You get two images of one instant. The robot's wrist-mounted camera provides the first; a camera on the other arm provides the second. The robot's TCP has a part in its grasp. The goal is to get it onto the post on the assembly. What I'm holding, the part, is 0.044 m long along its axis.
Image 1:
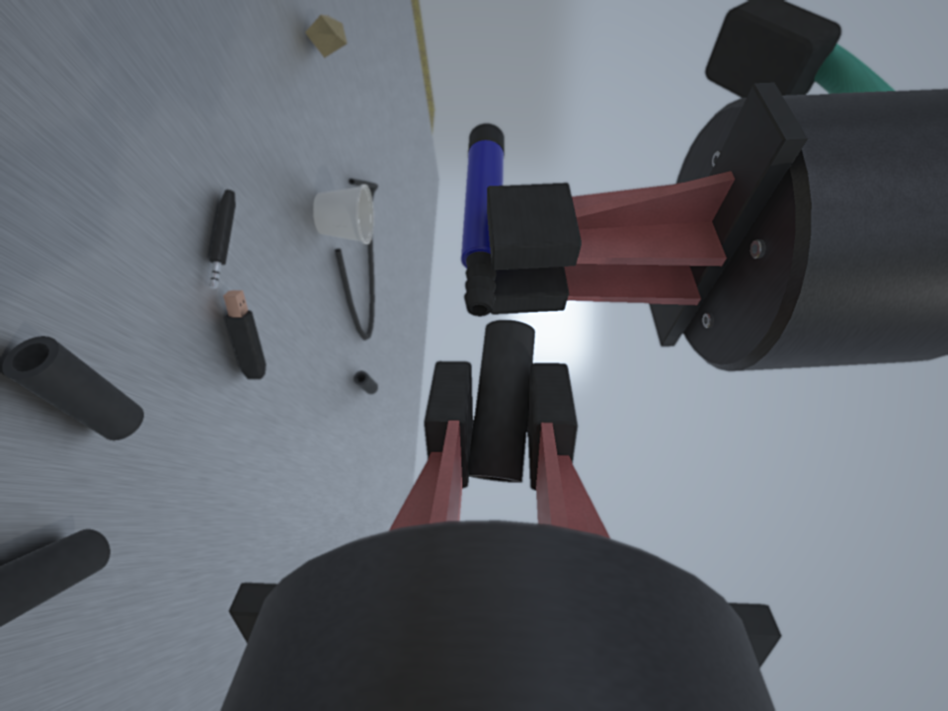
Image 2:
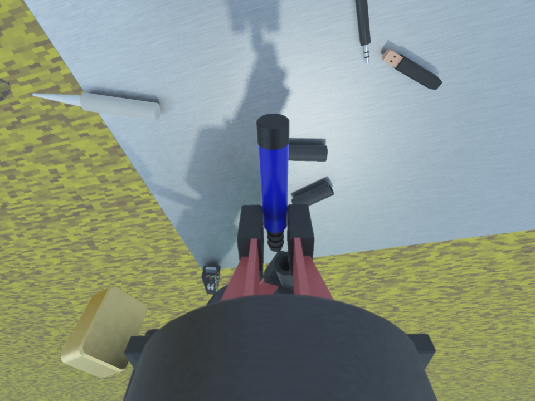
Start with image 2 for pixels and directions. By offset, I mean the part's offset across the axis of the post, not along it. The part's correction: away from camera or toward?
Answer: Away from the camera.
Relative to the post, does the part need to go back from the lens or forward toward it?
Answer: Back from the lens, 9.3 mm.
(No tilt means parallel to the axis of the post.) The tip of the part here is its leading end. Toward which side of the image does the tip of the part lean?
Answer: Left
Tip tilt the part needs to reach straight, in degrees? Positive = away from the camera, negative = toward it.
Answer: +5°
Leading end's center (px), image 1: (510, 329)
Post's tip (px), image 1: (479, 309)
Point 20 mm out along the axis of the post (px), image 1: (476, 369)
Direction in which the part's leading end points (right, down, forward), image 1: [0.12, -0.94, 0.31]
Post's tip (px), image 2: (275, 246)
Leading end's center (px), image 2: (287, 262)
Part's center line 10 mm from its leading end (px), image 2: (290, 271)
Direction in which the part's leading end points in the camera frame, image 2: [-0.23, -0.68, -0.69]
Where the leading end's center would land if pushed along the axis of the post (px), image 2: (287, 260)
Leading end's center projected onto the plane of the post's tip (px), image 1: (510, 322)
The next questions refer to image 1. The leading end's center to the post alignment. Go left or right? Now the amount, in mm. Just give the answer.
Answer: Left, 9.4 mm
